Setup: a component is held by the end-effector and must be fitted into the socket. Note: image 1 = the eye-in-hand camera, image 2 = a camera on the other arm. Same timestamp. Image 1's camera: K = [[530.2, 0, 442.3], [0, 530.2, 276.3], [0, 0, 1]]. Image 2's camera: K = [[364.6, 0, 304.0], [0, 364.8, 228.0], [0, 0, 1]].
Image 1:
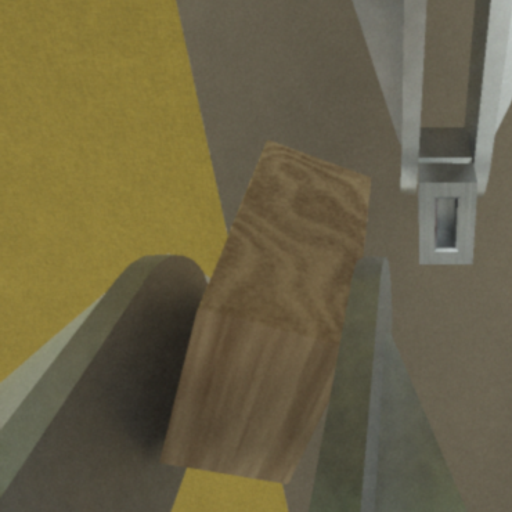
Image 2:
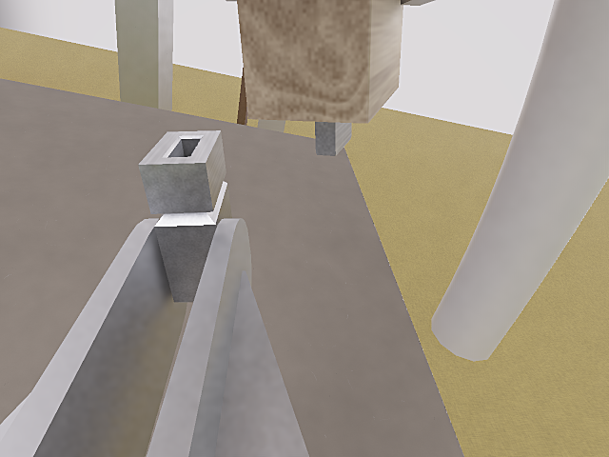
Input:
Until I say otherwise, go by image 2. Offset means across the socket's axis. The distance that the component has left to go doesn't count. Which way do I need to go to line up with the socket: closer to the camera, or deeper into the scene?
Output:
Deeper into the scene.
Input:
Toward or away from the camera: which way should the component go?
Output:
Away from the camera
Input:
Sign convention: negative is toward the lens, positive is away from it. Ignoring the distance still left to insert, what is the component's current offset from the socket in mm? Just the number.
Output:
-4.5
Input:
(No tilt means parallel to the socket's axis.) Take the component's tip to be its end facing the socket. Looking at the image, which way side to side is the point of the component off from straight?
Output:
Right
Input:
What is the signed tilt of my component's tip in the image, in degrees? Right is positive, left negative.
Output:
2°
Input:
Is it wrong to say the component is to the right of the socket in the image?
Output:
No
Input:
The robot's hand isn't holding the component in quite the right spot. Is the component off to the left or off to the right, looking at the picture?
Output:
It's off to the right.
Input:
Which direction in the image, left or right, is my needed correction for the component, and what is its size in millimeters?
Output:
Left, 19.9 mm
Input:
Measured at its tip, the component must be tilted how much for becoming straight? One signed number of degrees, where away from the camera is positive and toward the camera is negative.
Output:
+2°
